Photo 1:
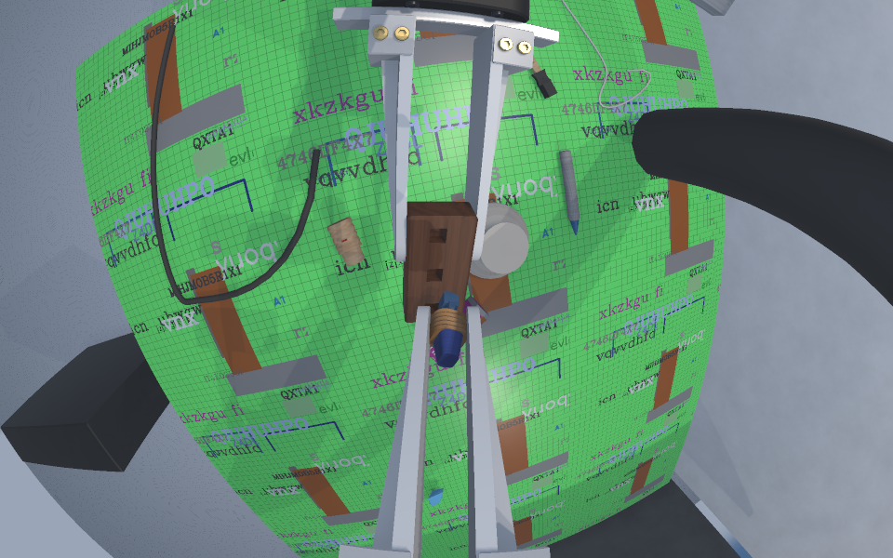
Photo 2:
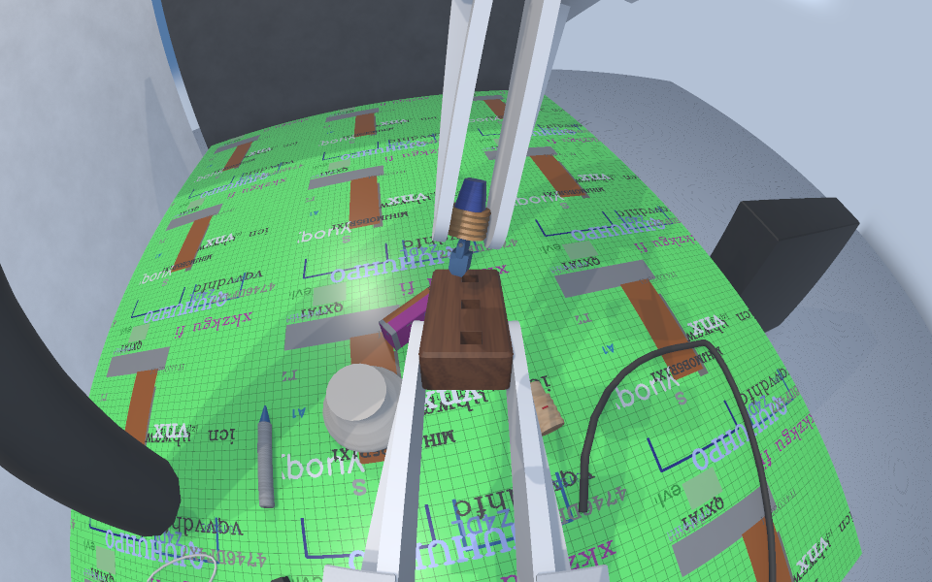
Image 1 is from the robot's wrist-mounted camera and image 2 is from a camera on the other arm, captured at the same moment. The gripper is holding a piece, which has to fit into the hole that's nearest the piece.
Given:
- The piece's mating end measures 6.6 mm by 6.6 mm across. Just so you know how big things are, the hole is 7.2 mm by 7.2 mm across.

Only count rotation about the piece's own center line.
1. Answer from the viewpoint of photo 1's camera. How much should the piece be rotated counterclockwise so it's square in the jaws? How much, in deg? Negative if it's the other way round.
21
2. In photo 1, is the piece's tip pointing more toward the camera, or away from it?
Away
